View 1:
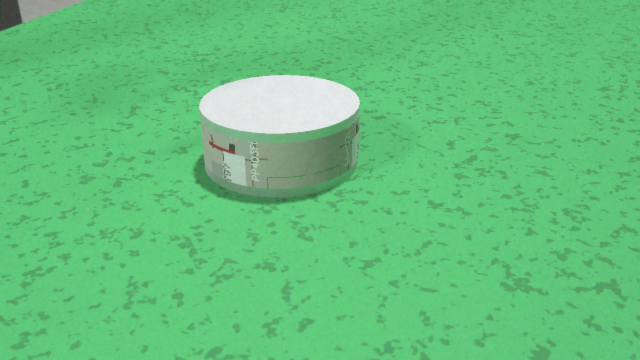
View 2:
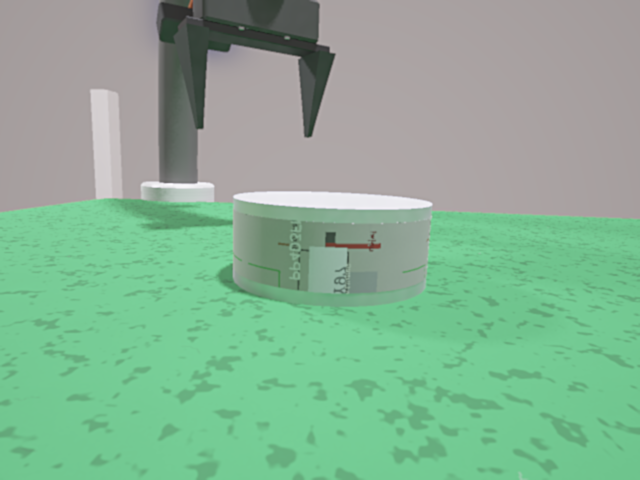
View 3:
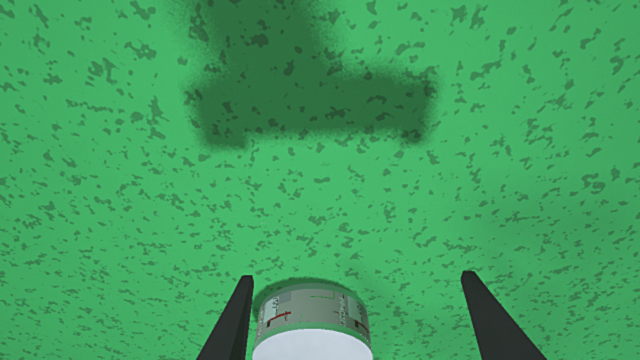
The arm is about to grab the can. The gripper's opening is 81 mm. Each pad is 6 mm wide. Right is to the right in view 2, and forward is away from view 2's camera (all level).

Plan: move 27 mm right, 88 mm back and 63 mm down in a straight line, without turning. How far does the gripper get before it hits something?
All the way
